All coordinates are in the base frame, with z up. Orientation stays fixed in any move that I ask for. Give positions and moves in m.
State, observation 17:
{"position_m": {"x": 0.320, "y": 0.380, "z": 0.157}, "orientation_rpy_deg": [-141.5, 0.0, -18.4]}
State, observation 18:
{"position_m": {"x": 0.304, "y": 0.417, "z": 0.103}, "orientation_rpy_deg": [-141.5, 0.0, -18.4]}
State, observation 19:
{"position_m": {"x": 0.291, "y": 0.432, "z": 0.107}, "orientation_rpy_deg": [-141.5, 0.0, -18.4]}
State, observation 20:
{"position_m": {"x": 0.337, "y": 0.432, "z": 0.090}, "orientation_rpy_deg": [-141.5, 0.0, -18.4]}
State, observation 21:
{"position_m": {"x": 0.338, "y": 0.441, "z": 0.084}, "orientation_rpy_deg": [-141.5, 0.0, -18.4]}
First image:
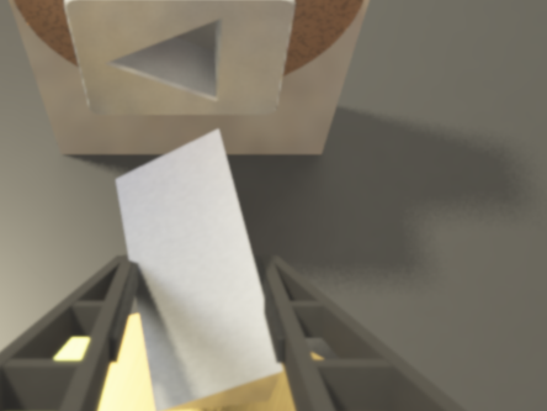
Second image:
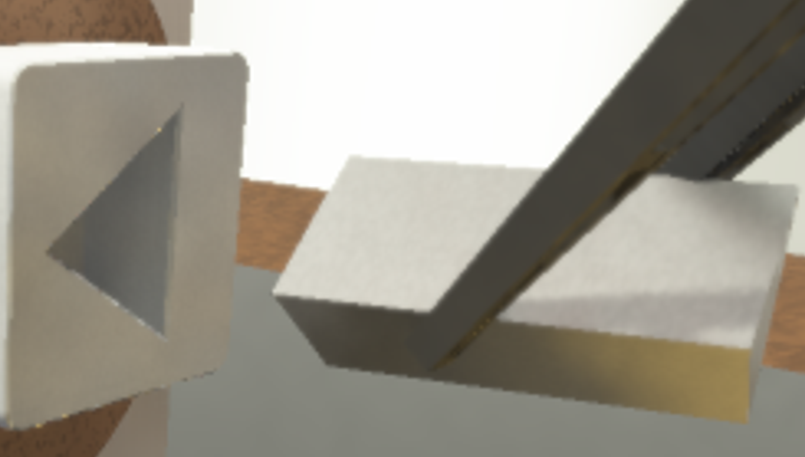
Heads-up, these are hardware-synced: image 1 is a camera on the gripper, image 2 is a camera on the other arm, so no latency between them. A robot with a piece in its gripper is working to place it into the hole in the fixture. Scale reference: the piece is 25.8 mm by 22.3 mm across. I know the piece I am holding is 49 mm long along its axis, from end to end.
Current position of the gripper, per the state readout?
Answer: {"x": 0.338, "y": 0.441, "z": 0.084}
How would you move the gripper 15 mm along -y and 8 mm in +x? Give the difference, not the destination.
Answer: {"x": 0.008, "y": -0.015, "z": 0.000}
